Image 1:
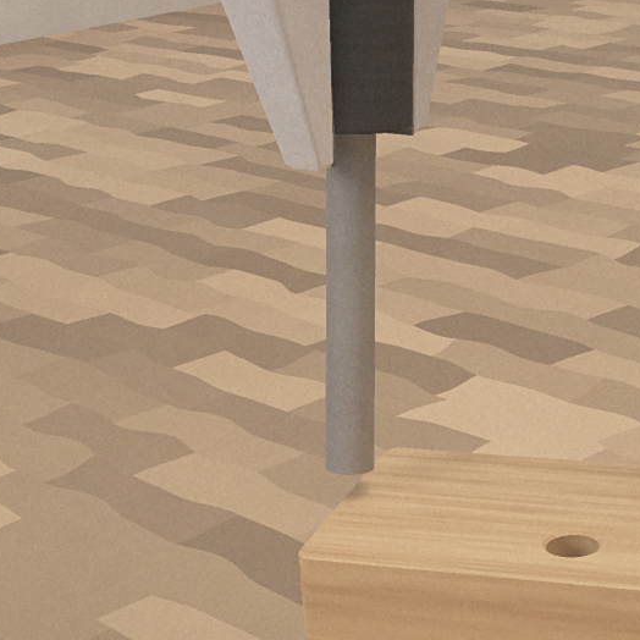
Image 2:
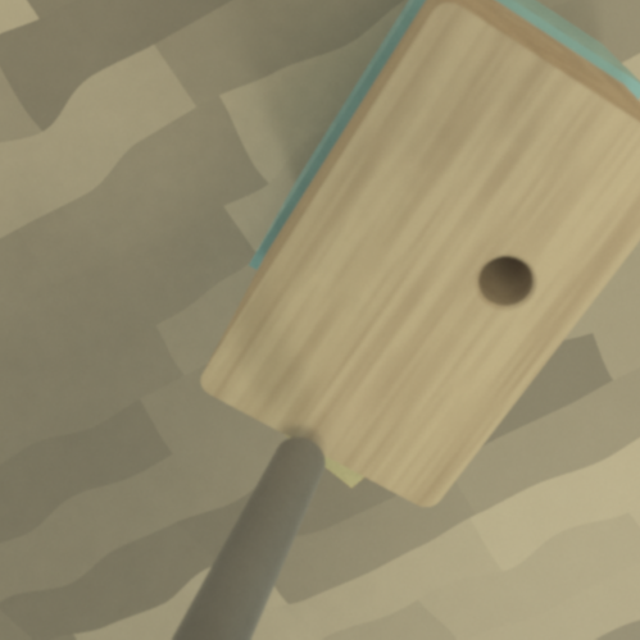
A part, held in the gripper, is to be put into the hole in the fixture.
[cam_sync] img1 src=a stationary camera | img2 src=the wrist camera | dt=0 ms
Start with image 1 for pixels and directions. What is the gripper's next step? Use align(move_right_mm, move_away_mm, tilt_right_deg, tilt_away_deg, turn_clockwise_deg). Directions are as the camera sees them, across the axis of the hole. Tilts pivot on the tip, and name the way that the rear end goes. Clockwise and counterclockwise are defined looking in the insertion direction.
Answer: align(33.1, -22.9, -4, -7, 0)

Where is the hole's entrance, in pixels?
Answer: [572, 543]

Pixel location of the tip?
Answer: [349, 467]

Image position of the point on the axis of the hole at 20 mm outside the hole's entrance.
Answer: [566, 416]

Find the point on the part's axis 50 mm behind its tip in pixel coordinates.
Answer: [351, 153]

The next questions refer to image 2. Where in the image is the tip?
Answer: [299, 460]

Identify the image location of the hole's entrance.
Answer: [506, 282]

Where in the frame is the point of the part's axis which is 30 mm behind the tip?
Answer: [225, 611]

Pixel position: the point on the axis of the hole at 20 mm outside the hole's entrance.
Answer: [516, 356]

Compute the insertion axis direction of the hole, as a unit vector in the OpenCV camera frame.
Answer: [0.00, -0.29, 0.96]

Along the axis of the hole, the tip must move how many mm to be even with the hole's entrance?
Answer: 4.3 mm

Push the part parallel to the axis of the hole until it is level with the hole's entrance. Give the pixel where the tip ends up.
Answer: [305, 442]

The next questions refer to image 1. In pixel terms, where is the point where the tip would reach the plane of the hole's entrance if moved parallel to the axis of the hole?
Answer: [351, 493]

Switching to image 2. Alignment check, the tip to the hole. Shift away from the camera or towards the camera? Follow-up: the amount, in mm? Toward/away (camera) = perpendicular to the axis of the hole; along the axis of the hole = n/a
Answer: Towards, 30.0 mm

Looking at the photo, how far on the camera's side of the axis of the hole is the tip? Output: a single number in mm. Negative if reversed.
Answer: -30.0
